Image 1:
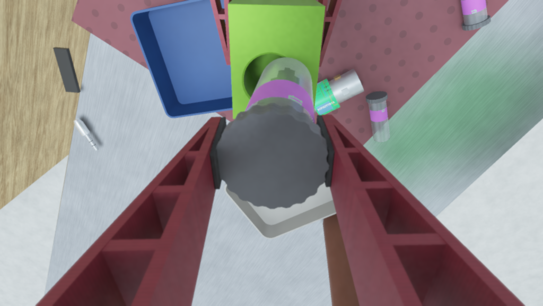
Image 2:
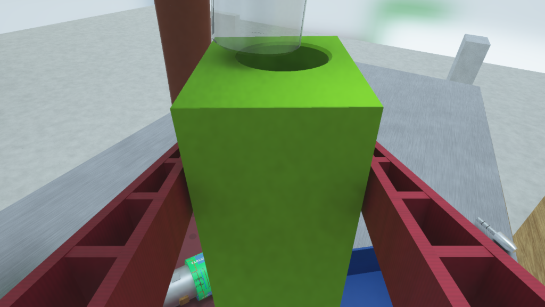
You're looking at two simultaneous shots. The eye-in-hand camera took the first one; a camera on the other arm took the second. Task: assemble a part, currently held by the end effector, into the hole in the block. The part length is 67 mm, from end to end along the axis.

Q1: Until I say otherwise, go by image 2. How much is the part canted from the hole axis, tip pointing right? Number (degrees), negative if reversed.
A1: -6
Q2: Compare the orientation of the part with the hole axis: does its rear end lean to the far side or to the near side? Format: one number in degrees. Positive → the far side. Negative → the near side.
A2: -1
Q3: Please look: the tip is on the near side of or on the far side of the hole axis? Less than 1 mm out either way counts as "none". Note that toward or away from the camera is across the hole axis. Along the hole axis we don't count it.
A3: none
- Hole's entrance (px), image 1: (270, 81)
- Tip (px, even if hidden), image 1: (286, 83)
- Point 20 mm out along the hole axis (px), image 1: (270, 97)
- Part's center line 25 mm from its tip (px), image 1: (282, 103)
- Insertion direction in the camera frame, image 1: [-0.01, -0.52, 0.86]
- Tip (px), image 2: (256, 43)
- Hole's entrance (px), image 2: (283, 54)
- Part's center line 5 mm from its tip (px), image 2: (257, 22)
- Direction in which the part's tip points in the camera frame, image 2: [-0.09, 0.81, 0.59]
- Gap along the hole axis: 3.0 mm
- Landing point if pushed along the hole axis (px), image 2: (256, 55)
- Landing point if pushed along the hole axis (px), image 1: (285, 80)
